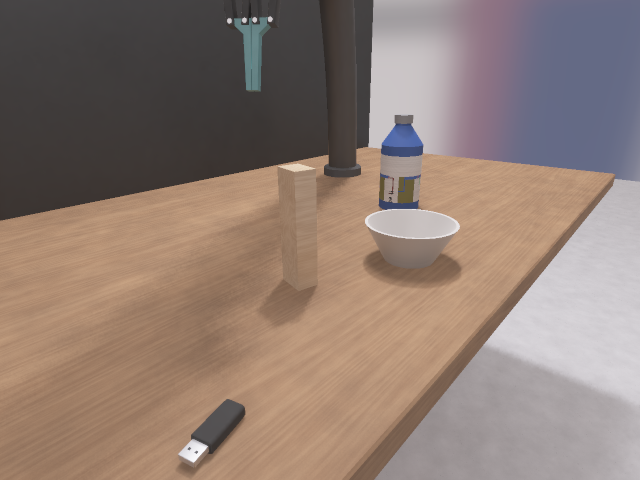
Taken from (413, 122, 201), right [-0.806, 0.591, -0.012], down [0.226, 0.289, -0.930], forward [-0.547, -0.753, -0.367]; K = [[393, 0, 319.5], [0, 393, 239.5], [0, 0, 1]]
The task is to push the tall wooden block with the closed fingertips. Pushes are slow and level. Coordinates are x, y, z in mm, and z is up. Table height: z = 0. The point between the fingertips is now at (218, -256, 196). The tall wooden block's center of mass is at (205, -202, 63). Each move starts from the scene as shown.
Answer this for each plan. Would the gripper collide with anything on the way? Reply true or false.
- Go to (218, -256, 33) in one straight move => false
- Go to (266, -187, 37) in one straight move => false
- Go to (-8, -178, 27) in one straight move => true
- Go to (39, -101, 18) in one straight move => true
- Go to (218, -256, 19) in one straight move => false
